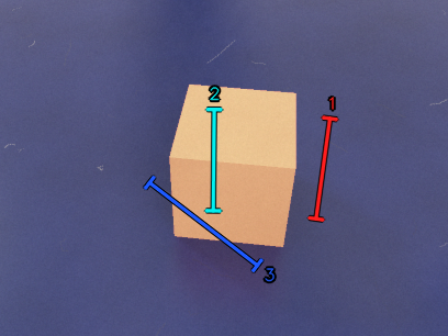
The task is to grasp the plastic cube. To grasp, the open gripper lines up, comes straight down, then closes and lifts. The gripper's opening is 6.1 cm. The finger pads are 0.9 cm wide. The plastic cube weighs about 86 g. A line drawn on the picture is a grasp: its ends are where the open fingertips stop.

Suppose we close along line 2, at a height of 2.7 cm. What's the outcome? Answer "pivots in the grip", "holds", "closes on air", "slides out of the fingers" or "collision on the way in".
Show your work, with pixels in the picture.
Open fingertips: [214, 109] and [213, 210]
Way in: clear.
The fingers overlap it by 1.9 cm from their tips.
Width at the pads: 4.6 cm
Once gripped, the pads press on it about 5° from head-on.
Weight: about 86 g
Center of mass: [235, 164], 0.9 cm horizontally from the middle of where it's gripped
The pads can hold that.
Answer: holds
